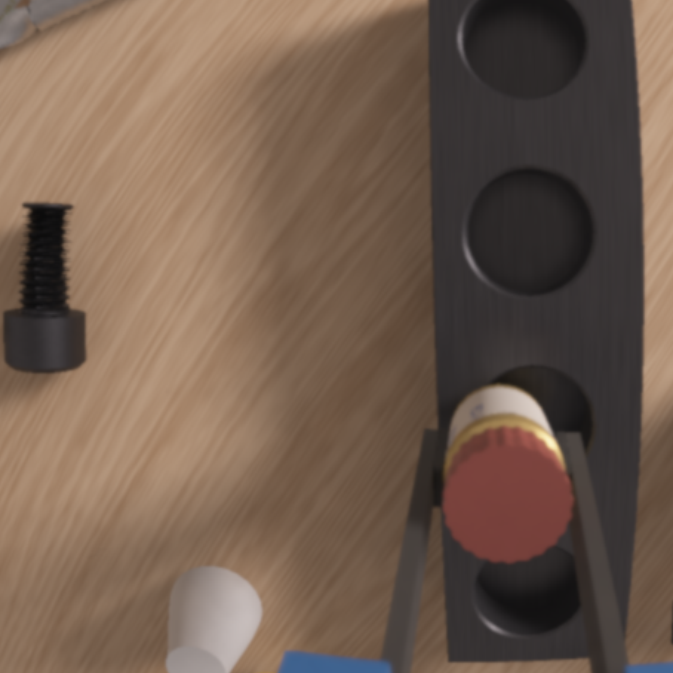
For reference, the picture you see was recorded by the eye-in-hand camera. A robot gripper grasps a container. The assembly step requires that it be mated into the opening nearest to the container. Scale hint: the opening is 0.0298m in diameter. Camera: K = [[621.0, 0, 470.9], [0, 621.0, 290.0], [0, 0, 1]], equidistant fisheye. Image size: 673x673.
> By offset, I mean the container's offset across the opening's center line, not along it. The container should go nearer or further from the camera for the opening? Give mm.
Further, 1 mm.

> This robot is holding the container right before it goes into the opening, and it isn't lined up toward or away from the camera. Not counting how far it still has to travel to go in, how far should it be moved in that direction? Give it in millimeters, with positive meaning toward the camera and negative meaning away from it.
-1 mm

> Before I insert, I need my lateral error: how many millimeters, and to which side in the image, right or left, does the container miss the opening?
8 mm, left

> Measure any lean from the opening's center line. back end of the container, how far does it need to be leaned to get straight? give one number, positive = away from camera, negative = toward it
+3°
